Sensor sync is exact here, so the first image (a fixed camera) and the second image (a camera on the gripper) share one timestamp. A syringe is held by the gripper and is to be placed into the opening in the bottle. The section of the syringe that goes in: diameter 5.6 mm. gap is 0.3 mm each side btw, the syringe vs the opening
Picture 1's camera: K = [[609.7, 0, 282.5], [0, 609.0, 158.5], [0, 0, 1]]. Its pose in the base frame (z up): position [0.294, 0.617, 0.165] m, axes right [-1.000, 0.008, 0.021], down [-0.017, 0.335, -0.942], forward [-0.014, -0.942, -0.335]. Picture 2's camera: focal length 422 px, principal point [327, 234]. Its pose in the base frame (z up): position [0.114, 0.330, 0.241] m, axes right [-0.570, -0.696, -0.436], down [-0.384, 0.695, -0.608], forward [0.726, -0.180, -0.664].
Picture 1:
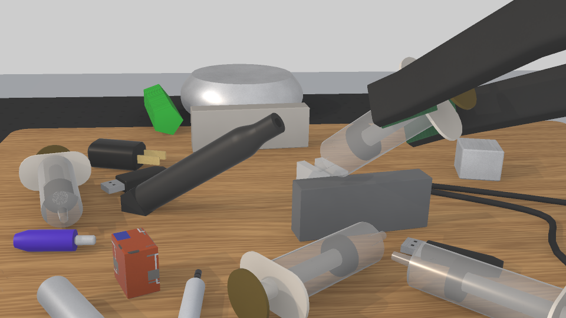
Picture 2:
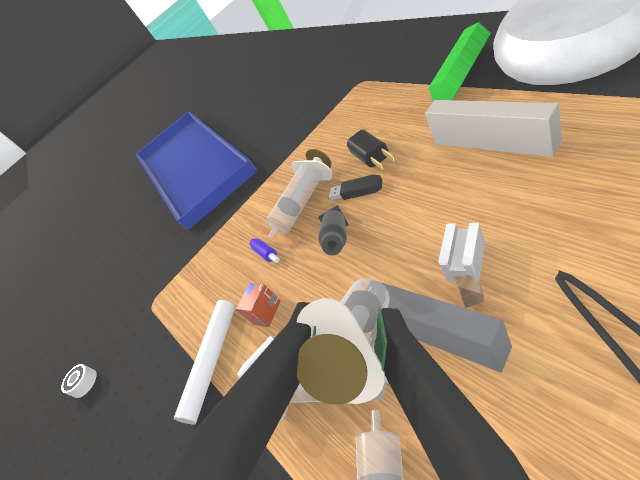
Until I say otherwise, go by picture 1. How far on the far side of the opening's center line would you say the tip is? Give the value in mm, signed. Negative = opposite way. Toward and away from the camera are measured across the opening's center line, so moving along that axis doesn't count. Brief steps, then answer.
Tip at [319, 168], opening at [278, 122]
Gap along the axis ≈ 3.9 mm
Pushed straight in, it lands at [313, 171]
Its miss has a component of 8.2 px further from the camera
Scale that way ≈ 0.78 px/mm
Offset = 8.2 / 0.78 = 10.5 mm
Answer: 10.5
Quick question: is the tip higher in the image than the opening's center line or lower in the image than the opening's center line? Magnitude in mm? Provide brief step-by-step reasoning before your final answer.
Tip at [319, 168], opening at [278, 122]
Gap along the axis ≈ 3.9 mm
Pushed straight in, it lands at [313, 171]
Its miss has a component of 59.7 px toward the bottom of the picture
Scale that way ≈ 1.76 px/mm
Offset = 59.7 / 1.76 = 33.9 mm
Answer: lower, 33.9 mm
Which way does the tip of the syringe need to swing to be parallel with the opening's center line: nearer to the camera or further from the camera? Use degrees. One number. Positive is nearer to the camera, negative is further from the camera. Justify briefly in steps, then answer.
Tip at [319, 168]
30 mm back along its center line: [355, 145]
If it were straight, that would be at [363, 146]
The difference has a component of 4.6 px nearer to the camera
At about 0.66 px/mm, that's 4.6 / 0.66 = 7.0 mm
Its tail end leans asin(7.0 / 30) = 13° that way, so its tip points further from the camera
Answer: 13
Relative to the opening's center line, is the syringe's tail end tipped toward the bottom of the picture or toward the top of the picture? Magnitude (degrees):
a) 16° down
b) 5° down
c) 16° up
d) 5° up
d
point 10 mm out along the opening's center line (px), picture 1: [292, 114]
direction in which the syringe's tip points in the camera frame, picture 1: [-0.62, 0.42, 0.66]
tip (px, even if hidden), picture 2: [372, 289]
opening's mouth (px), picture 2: [332, 245]
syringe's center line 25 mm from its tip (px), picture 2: [365, 304]
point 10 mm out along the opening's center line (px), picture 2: [331, 248]
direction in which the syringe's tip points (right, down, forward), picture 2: [0.26, -0.18, 0.95]
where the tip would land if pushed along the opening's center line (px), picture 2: [372, 288]
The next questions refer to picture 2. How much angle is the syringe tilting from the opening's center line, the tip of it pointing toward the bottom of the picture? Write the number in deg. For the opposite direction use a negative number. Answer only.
-1
